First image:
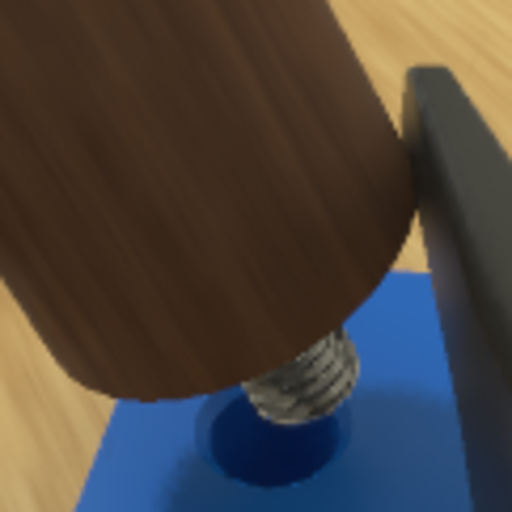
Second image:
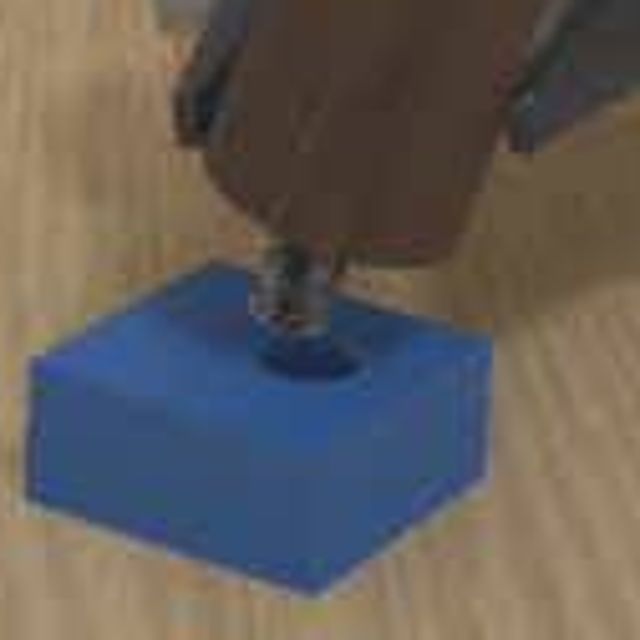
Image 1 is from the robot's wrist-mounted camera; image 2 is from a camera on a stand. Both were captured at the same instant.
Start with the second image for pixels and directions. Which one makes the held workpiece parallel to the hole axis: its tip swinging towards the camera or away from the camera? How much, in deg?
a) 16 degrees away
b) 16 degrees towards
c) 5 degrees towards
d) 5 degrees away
c
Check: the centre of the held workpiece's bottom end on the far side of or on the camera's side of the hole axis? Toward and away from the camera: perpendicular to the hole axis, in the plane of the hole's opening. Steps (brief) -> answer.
The second image: tip at [285, 314], hole at [311, 357]
The first image: tip at [308, 382], hole at [272, 425]
Let g be the gap along the axis, d the offset away from the second image's camera, and s the offset to the right in the second image
s ≈ -3.3 mm
In the second image it looks 5.0 mm out along the axis: 0.91 g + 0.41 d = 5.0
In the first image it looks 3.2 mm out along the axis: 0.69 g - 0.7 d - 0.18 s = 3.2
Solving: g = 5.0 mm, d = 1.2 mm
Answer: far side
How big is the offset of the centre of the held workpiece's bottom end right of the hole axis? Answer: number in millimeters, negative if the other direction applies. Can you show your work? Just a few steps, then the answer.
Tip at [285, 314], hole at [311, 357]
Gap along the axis ≈ 4.9 mm
Pushed straight in, it lands at [284, 352]
Its miss has a component of 27.7 px left
Scale that way ≈ 8.35 px/mm
Offset = 27.7 / 8.35 = 3.3 mm
Answer: -3.3
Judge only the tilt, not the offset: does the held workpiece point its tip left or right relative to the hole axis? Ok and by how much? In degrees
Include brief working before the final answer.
Tip at [285, 314]
30 mm back along its center line: [368, 101]
If it were straight, that would be at [294, 78]
The difference has a component of 74.8 px right
At about 8.58 px/mm, that's 74.8 / 8.58 = 8.7 mm
Its back end leans asin(8.7 / 30) = 17° that way, so its tip points left
Answer: 17 degrees left
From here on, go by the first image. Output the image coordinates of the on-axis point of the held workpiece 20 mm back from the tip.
[209, 215]
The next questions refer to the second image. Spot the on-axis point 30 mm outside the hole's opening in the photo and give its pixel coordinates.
[321, 122]
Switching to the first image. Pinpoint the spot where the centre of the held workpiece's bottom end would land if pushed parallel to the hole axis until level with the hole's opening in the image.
[313, 422]
